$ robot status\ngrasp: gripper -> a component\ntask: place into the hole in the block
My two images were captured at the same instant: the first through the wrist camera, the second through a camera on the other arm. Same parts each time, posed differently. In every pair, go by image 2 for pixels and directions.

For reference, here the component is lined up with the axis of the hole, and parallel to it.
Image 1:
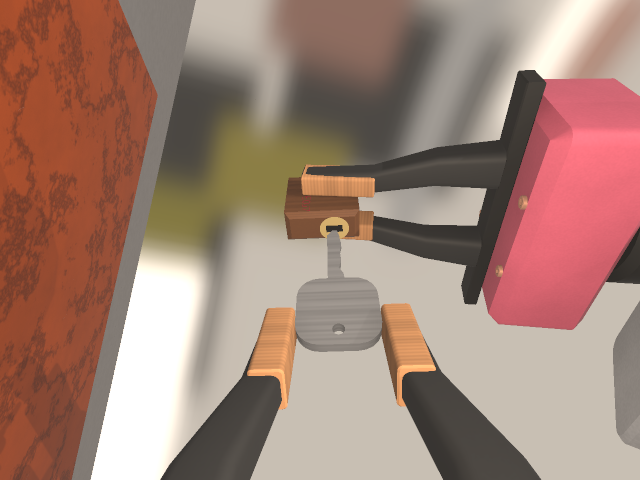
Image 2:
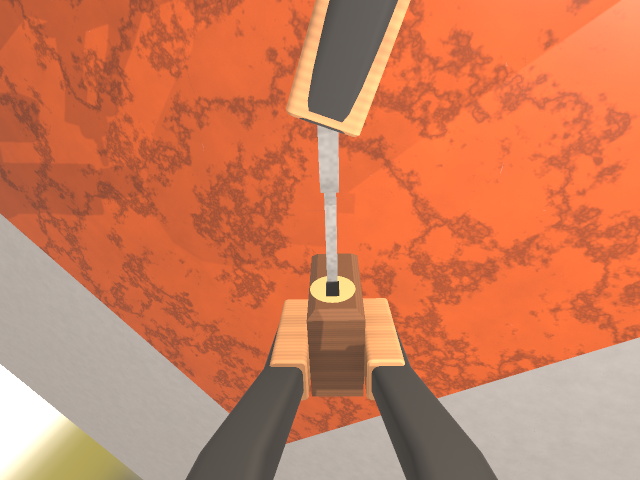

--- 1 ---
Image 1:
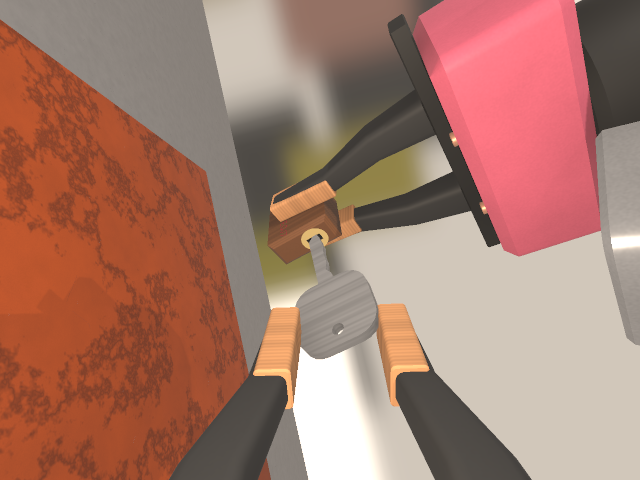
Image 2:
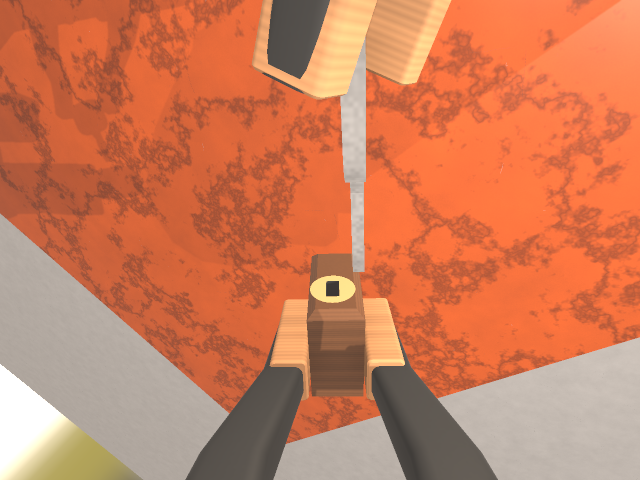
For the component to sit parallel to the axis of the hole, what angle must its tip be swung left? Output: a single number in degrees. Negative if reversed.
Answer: 2
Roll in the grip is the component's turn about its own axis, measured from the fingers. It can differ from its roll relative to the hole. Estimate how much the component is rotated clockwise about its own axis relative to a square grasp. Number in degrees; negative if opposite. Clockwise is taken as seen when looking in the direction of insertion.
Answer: -25
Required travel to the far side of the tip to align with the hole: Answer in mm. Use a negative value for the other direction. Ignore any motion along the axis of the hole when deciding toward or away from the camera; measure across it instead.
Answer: 4.1
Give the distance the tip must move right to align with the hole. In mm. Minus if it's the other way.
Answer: -6.7
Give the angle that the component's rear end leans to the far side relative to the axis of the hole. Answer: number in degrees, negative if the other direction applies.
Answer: -6
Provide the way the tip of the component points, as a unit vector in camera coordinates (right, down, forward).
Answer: [0.07, 0.82, 0.57]
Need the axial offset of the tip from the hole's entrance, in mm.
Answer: 8.7
